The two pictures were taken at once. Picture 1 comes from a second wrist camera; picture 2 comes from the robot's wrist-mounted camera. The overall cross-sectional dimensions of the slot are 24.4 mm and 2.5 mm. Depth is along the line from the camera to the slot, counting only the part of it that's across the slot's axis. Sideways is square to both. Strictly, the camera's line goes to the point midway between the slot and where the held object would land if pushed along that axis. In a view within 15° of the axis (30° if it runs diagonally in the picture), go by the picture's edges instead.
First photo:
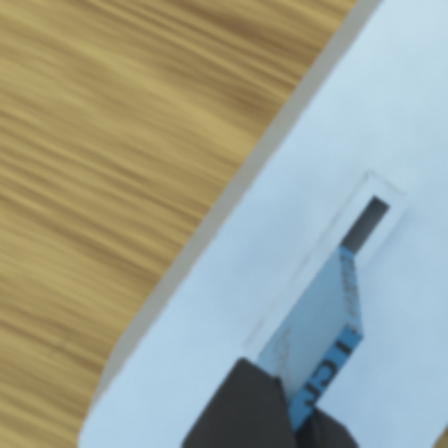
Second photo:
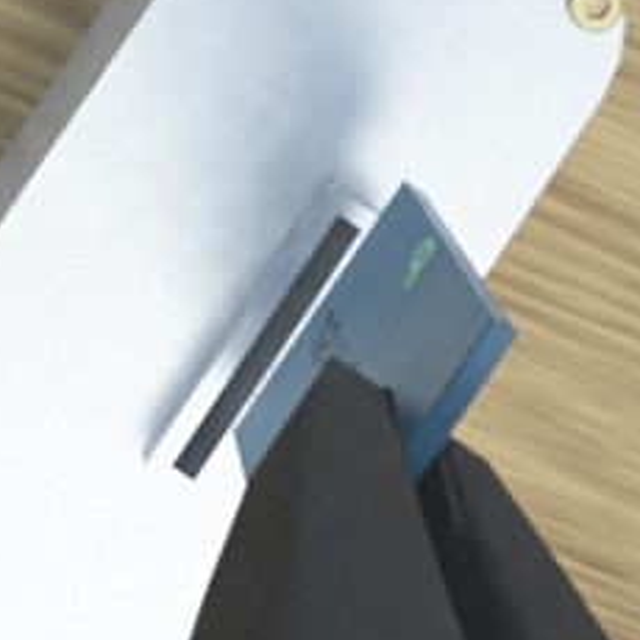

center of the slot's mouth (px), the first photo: [324, 281]
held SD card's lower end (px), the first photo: [287, 331]
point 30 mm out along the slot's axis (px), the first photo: [328, 376]
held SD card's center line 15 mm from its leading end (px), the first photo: [285, 374]
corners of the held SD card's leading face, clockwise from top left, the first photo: [338, 243], [353, 253], [236, 419], [221, 408]
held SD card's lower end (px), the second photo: [328, 310]
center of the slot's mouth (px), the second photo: [266, 348]
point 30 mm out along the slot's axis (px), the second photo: [315, 488]
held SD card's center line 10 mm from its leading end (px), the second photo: [347, 356]
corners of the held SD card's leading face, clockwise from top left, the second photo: [403, 177], [425, 191], [252, 444], [231, 430]
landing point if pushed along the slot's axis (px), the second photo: [319, 292]
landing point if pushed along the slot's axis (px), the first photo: [288, 316]
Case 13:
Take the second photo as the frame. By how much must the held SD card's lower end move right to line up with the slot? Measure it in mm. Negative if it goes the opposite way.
-5.7
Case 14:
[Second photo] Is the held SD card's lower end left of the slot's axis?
no
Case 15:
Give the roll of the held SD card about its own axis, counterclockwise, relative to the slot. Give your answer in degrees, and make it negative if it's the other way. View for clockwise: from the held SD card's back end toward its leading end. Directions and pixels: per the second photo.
0
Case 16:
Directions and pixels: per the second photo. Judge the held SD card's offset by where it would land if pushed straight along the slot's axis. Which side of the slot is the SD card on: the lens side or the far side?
the lens side
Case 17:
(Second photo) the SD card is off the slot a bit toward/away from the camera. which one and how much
toward, 2.4 mm
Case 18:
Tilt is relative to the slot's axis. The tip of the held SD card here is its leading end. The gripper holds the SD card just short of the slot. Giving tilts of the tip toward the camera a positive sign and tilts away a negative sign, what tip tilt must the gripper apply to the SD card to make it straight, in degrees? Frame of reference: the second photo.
-3°
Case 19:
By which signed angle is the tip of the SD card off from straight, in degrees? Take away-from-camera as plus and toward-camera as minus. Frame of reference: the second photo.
-3°
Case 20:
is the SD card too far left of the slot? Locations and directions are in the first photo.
yes
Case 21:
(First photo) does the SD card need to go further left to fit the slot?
no
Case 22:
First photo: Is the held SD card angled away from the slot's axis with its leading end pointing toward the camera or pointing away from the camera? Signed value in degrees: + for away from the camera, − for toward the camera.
3
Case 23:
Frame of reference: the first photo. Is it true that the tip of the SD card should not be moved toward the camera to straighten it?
No
